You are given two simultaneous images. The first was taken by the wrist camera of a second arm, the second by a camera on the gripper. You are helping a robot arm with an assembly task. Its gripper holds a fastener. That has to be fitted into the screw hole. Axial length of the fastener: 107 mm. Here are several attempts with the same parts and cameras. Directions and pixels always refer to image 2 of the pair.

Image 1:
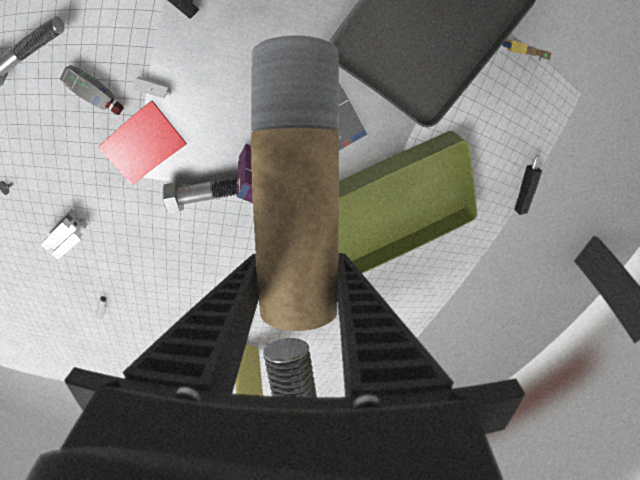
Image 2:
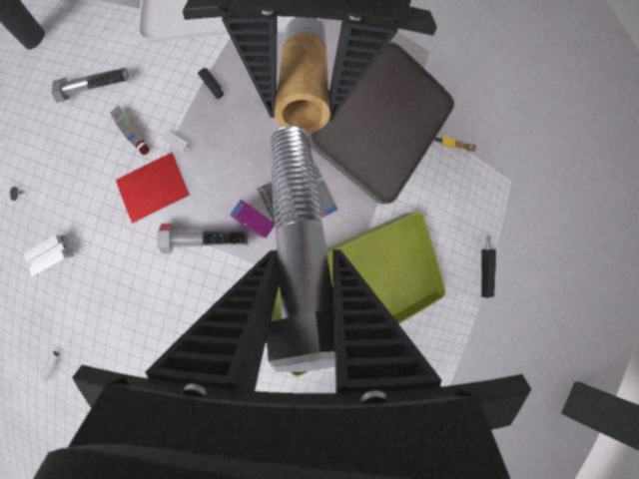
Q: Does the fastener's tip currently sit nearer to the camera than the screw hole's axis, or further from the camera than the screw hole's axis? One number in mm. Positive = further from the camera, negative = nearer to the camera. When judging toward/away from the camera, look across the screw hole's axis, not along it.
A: 0.8
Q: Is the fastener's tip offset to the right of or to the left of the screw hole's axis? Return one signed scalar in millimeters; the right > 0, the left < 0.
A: -5.9
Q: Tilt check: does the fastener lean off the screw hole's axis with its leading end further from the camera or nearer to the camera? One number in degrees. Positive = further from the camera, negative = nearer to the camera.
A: 5
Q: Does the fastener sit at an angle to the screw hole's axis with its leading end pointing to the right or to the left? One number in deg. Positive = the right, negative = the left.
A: -6
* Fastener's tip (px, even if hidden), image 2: [289, 139]
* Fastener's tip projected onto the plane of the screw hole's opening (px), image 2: [291, 115]
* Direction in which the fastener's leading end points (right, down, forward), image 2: [-0.13, -0.87, 0.48]

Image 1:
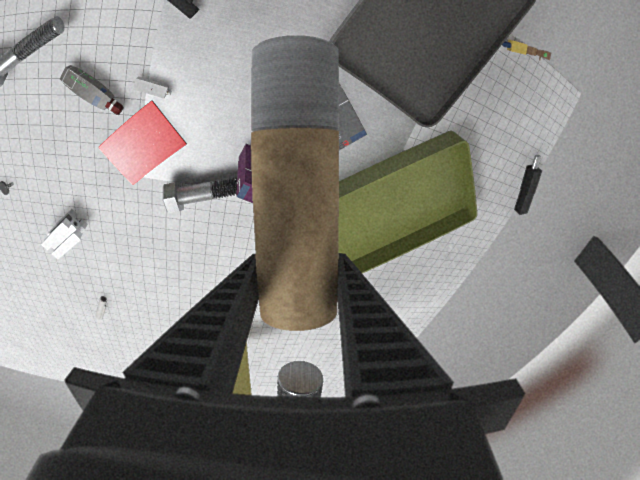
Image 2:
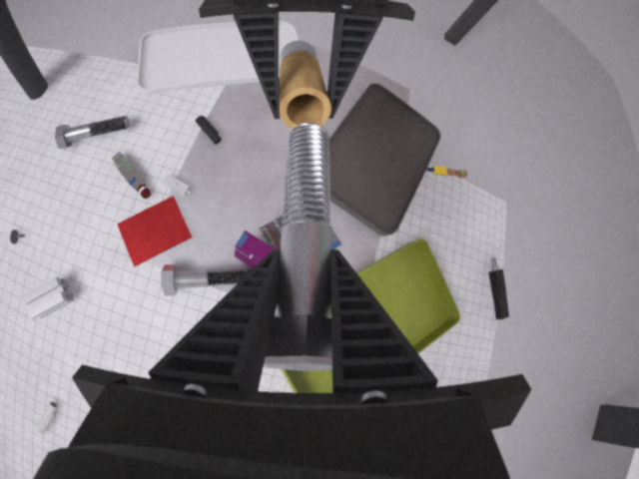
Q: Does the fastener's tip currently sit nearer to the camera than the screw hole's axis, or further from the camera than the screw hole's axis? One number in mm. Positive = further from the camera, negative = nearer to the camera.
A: -1.8
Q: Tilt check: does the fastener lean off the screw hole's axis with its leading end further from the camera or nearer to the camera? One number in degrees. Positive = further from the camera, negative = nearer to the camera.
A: -10
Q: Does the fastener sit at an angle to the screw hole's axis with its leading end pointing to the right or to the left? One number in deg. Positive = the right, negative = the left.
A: 7
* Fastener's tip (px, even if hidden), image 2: [309, 136]
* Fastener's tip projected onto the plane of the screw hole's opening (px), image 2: [305, 107]
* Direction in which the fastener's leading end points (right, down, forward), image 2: [0.00, -0.89, 0.46]
